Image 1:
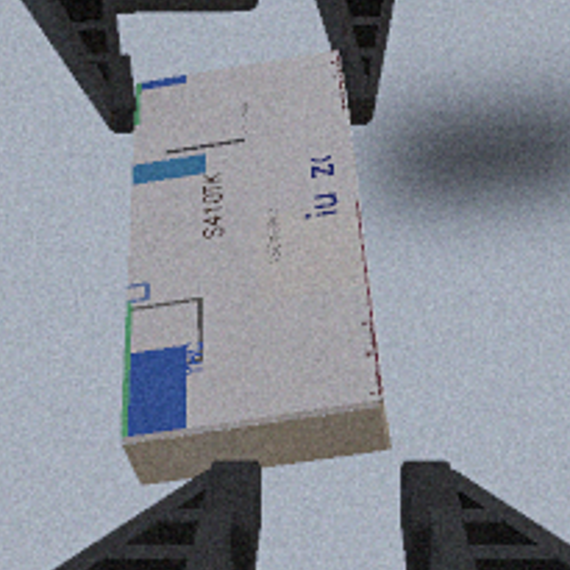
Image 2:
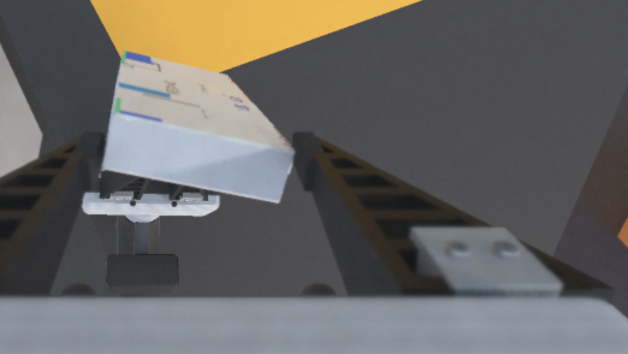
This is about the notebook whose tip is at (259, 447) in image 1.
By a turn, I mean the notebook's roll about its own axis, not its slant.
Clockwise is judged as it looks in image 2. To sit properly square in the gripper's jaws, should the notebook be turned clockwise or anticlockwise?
Anticlockwise
